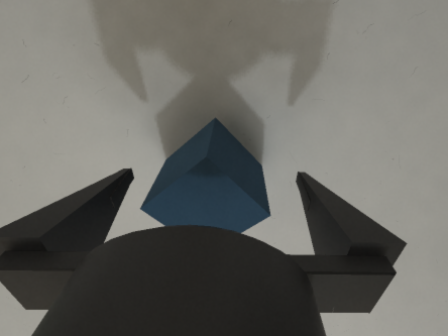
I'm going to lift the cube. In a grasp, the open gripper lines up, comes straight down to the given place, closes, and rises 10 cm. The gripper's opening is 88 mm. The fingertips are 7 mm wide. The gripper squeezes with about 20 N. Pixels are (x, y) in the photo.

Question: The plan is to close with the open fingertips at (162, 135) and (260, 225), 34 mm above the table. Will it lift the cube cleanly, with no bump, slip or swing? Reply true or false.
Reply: true
